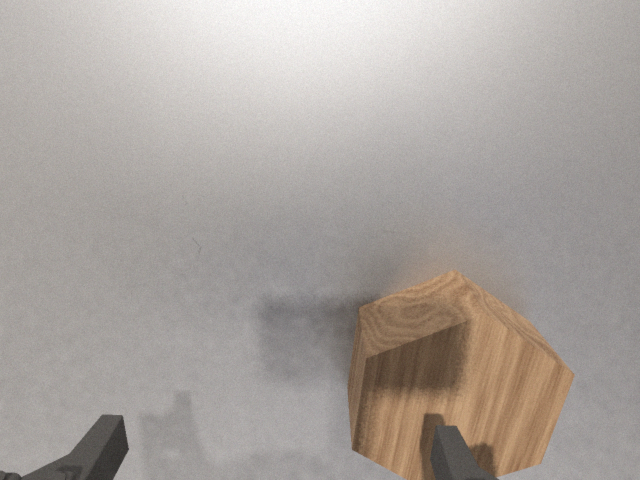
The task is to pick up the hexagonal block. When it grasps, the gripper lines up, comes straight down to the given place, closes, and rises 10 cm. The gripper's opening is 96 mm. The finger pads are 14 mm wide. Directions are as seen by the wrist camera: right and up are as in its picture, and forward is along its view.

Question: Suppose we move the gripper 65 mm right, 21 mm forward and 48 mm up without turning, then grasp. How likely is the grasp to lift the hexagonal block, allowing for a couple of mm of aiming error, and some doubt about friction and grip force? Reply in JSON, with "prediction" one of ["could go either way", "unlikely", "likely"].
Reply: {"prediction": "unlikely"}

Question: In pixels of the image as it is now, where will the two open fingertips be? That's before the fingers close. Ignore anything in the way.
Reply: [330, 275] and [594, 283]

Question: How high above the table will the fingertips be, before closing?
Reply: 14 mm

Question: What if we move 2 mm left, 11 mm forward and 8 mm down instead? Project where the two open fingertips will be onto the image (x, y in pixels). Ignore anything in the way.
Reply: [133, 443] and [417, 452]

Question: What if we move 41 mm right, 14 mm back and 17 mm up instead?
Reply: [248, 395] and [589, 406]

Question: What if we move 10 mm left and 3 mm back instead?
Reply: [88, 438] and [403, 448]

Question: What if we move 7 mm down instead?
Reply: [126, 456] and [432, 465]

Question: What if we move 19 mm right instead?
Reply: [188, 433] and [494, 442]
